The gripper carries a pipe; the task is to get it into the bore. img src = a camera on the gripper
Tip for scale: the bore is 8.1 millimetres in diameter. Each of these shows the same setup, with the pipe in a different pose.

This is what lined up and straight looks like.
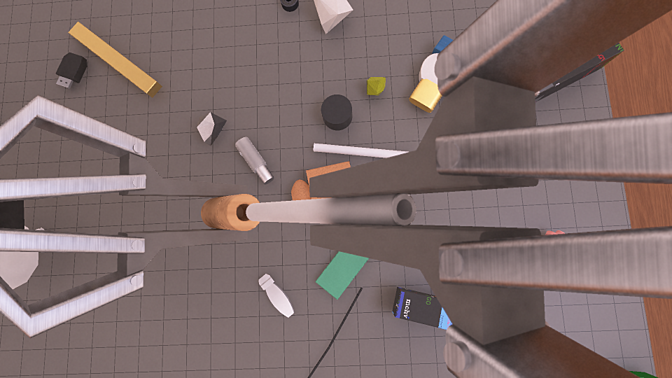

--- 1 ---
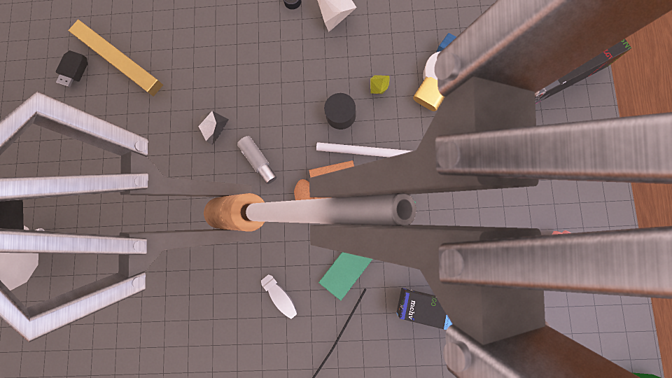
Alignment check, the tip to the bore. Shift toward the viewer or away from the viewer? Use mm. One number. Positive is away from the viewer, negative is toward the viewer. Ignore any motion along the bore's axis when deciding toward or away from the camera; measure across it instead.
0
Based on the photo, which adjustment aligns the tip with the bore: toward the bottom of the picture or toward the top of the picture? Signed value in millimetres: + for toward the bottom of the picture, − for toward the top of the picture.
0
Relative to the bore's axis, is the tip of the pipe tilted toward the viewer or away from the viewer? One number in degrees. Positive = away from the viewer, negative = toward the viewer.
0
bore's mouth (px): (249, 212)
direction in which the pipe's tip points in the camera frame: [-0.54, 0.06, 0.84]
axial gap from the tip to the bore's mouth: 6 mm
